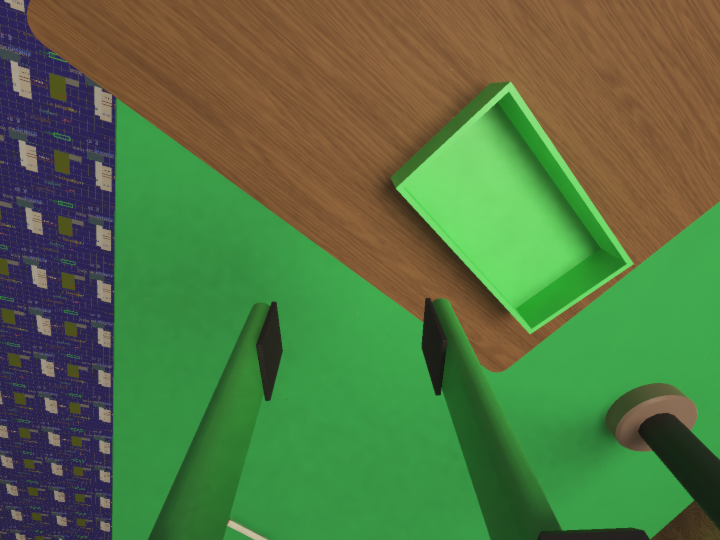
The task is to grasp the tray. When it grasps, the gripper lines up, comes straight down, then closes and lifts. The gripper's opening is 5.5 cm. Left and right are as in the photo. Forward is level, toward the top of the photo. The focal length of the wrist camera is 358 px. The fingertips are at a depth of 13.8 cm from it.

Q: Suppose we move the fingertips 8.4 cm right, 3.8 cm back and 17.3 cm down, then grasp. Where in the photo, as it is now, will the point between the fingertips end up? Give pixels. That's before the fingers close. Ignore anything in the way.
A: (445, 245)

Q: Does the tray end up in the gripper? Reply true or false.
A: true
